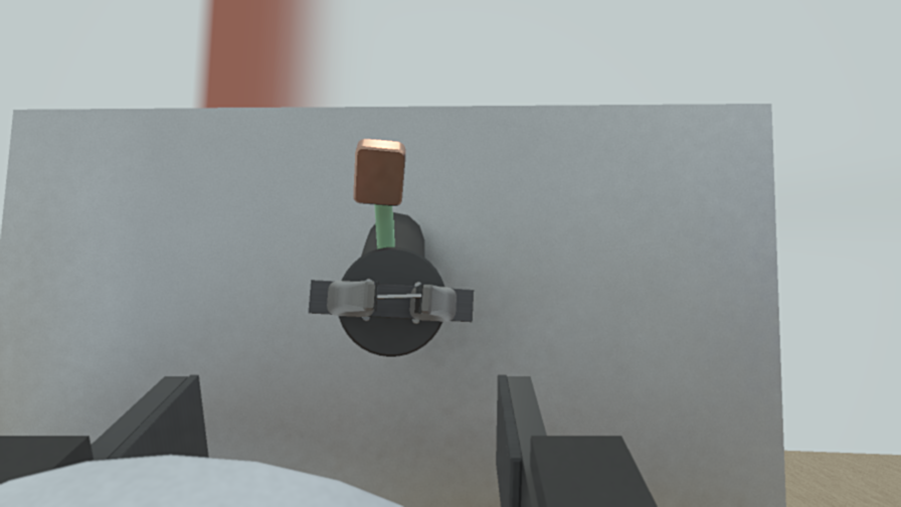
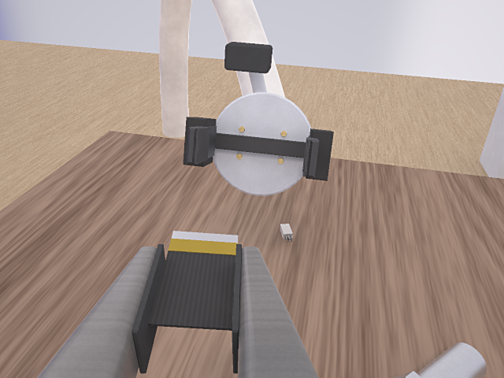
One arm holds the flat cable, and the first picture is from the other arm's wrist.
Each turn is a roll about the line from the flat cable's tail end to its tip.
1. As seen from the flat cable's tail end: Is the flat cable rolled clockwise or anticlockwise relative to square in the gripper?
clockwise
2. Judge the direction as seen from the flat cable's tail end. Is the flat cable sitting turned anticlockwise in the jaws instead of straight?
no
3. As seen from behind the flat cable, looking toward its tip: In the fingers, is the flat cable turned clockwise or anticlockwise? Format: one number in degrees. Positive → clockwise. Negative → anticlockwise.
5
